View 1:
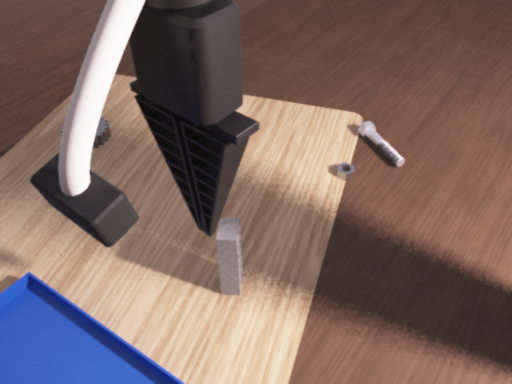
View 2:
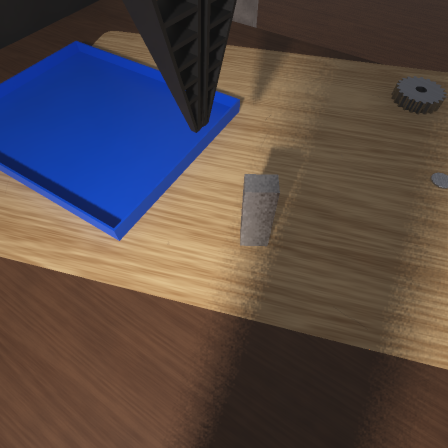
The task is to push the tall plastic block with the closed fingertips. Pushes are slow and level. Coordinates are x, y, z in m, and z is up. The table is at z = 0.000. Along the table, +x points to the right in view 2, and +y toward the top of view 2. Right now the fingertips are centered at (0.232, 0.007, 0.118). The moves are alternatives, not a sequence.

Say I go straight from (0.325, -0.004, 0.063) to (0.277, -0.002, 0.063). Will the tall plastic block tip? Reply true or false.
true

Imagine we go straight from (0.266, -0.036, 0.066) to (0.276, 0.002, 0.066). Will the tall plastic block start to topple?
Yes.
